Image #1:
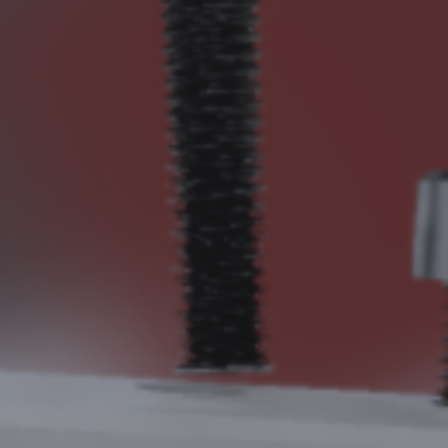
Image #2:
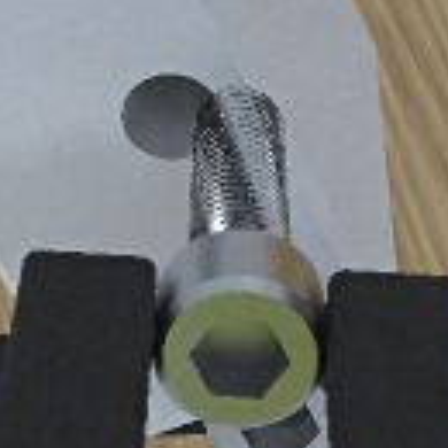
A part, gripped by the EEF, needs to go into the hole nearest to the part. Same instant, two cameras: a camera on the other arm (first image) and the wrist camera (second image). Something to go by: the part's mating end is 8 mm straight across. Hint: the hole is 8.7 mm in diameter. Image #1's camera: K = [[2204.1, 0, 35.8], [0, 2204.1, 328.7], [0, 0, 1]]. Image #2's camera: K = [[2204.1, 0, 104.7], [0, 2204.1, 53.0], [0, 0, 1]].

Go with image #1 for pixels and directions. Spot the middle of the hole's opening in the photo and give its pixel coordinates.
(192, 389)

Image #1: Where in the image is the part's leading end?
(224, 372)

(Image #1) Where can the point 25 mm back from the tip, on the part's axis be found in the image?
(211, 47)

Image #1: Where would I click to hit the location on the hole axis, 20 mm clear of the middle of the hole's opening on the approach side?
(208, 120)

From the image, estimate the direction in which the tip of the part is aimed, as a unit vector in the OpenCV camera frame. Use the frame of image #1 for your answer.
[0.04, 1.00, 0.00]

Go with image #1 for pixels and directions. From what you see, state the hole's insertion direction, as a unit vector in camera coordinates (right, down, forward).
[-0.06, 1.00, 0.06]

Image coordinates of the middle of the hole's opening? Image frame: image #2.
(171, 117)

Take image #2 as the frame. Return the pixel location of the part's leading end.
(239, 127)

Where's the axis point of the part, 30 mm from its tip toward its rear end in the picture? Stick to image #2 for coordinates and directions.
(239, 297)

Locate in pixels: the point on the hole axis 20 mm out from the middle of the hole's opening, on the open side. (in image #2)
(162, 247)

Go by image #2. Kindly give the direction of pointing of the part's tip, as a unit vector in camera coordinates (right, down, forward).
[0.05, -0.39, 0.92]

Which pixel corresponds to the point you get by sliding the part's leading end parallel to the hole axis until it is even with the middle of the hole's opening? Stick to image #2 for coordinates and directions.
(239, 121)

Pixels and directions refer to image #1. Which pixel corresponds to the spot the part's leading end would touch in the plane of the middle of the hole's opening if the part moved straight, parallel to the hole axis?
(224, 385)

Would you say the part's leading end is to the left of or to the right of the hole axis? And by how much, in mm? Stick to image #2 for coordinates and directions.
Right, 5.9 mm

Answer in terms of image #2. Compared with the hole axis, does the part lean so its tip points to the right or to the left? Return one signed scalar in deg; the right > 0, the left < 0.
0

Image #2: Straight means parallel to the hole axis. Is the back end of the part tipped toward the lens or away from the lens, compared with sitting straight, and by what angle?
Toward the lens, 6°
